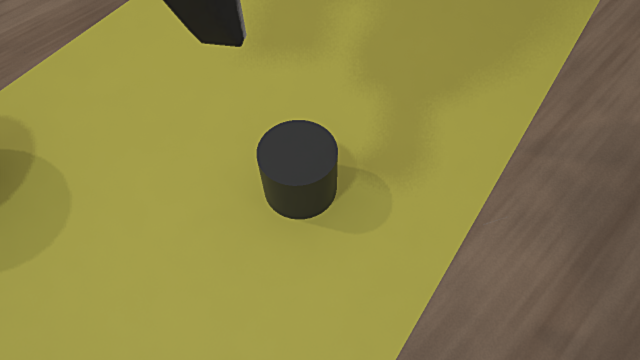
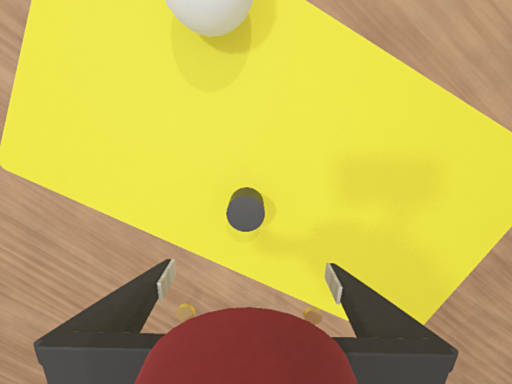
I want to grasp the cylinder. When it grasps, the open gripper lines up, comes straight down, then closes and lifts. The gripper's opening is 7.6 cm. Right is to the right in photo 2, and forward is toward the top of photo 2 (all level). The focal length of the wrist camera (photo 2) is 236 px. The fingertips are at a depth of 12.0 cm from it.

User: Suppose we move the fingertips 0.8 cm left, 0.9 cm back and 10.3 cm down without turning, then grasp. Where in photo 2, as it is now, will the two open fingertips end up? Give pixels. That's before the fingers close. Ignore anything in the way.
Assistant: [203, 210] and [284, 212]

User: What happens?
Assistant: It's held firmly, and lifts cleanly.

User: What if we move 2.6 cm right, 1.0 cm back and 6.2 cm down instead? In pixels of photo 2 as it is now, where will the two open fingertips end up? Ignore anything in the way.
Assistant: [236, 230] and [334, 232]

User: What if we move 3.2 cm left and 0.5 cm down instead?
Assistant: [118, 260] and [262, 264]
